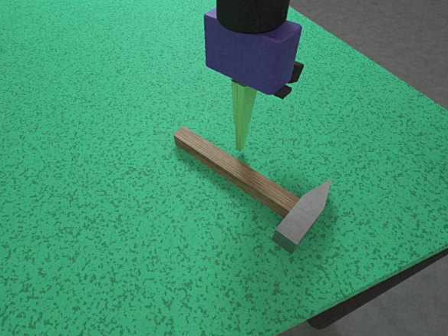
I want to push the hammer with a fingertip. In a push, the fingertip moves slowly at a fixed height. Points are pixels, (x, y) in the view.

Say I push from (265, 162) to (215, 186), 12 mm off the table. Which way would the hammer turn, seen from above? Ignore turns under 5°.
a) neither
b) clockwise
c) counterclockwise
c
